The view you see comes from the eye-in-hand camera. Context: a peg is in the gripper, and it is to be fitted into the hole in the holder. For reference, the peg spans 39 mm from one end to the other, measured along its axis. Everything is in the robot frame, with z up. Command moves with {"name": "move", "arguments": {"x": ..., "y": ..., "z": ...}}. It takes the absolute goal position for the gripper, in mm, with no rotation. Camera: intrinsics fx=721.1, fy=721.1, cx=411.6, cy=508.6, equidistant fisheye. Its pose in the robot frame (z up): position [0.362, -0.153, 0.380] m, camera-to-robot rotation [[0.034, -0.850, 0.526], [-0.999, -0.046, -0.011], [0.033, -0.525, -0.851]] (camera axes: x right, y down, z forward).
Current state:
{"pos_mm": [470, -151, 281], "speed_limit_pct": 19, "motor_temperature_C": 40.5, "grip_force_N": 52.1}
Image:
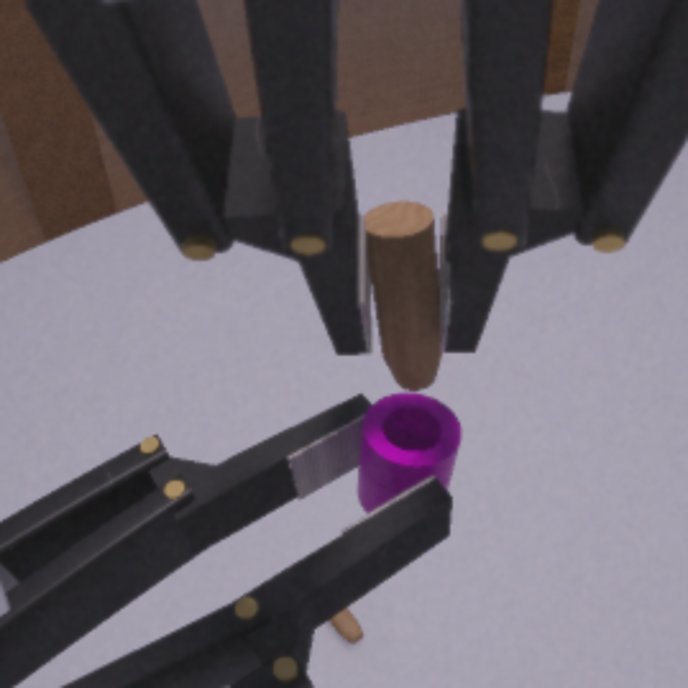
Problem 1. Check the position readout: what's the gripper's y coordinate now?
-151

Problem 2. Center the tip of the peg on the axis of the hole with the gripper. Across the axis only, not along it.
{"name": "move", "arguments": {"x": 466, "y": -152, "z": 281}}
